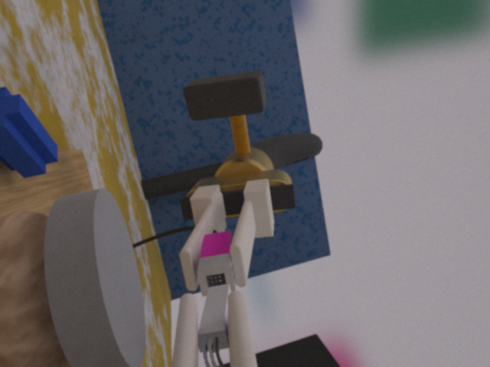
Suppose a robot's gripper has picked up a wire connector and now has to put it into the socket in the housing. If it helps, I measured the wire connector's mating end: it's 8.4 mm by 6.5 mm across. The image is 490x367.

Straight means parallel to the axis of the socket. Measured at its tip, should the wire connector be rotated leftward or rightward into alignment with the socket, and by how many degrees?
Leftward, 4°

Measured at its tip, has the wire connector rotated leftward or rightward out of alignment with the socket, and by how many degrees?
Rightward, 4°

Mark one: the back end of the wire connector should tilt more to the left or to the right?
right

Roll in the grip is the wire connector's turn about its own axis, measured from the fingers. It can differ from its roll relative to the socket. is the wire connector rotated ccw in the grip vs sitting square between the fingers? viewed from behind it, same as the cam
yes

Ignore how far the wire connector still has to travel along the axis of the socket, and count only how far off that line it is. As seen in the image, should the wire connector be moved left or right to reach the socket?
Left

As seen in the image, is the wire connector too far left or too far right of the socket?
Too far right

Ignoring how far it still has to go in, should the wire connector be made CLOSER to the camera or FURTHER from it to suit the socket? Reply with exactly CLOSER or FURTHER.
FURTHER
